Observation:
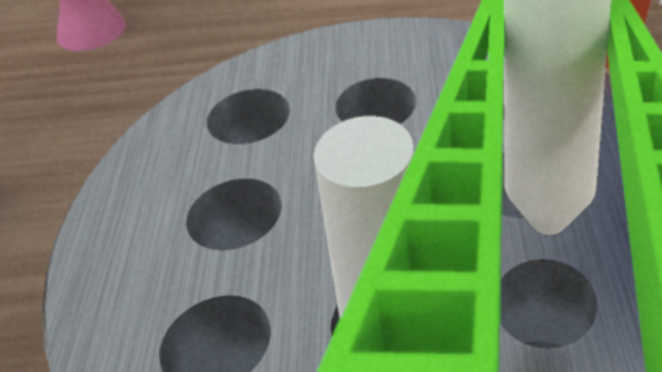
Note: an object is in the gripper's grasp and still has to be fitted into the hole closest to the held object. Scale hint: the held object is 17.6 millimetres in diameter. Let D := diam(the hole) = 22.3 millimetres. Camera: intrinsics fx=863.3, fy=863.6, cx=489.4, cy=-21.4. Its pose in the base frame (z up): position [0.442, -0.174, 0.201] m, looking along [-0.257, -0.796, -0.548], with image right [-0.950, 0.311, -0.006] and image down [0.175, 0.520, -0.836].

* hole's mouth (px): (545, 301)
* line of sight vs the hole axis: 36 deg
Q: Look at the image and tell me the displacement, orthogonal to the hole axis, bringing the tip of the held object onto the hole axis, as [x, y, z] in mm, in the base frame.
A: [0.3, 0.8, 0.0]
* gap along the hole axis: 24 mm
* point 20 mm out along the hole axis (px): (548, 239)
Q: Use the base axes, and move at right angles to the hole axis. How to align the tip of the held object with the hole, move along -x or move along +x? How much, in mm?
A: 0 mm
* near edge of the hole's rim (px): (543, 348)
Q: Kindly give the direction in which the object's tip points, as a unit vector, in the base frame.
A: [-0.01, 0.00, -1.00]
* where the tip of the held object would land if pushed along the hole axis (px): (545, 298)
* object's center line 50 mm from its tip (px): (556, 17)
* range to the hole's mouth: 19.8 cm
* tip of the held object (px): (548, 220)
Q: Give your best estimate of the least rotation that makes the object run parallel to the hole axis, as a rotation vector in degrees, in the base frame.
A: [0, 0, 0]
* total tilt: 0 deg
